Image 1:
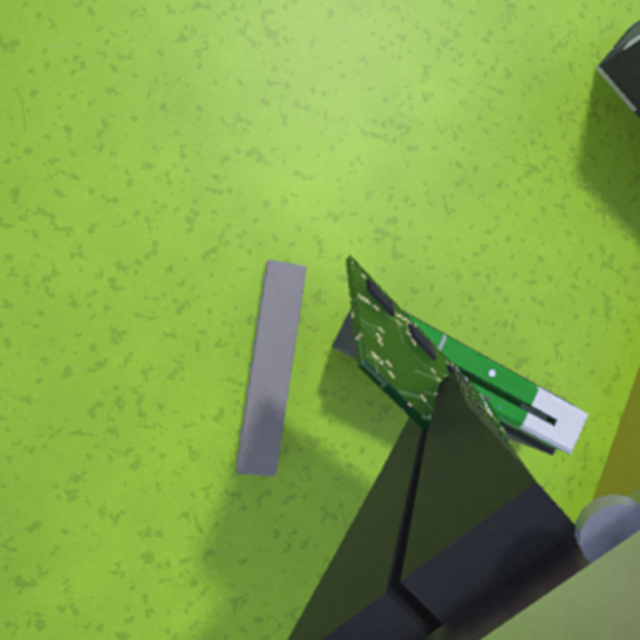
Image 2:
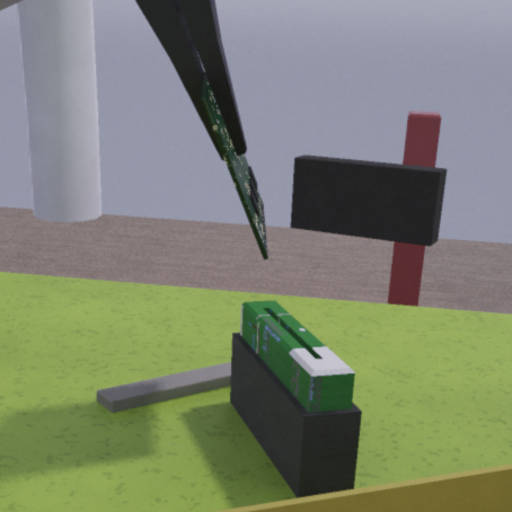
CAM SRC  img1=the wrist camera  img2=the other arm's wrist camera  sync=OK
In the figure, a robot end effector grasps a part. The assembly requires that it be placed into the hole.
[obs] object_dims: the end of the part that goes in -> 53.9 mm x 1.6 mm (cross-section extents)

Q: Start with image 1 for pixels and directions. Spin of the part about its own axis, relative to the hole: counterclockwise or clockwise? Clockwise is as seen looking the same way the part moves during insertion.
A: Clockwise
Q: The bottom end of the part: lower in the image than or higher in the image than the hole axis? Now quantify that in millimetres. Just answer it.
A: Higher, 10.4 mm
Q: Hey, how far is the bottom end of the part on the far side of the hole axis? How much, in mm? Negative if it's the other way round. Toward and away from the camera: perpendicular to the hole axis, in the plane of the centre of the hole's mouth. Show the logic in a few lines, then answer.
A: Image 1: leading end at (422, 335), hole at (486, 385)
Image 2: leading end at (263, 230), hole at (290, 331)
Let g be the gap along the axis, d the offset away from image 1's camera, and s the offset downward in image 1
s ≈ -10.4 mm
In image 1 it looks -17.4 mm out along the axis: 0.45 g + 0.89 d + 0.06 s = -17.4
In image 2 it looks 35.2 mm out along the axis: 0.95 g - 0.24 d - 0.19 s = 35.2
Solving: g = 26.8 mm, d = -32.4 mm
Final answer: -32.4
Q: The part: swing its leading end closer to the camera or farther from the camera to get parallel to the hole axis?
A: Closer
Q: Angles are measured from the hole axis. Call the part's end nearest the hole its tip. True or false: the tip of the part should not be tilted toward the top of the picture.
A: True
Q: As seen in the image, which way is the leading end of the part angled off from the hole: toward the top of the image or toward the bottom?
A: top
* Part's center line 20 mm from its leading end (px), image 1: (436, 373)
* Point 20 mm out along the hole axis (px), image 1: (519, 392)
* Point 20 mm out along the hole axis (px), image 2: (294, 272)
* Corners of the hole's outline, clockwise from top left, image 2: (262, 307), (269, 307), (323, 358), (315, 359)
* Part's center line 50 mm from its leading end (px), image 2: (211, 93)
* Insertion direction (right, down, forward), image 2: [-0.04, 0.91, 0.42]
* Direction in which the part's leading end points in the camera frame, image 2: [0.36, 0.78, 0.52]
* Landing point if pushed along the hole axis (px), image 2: (260, 302)
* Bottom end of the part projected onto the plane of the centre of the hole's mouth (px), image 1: (390, 333)
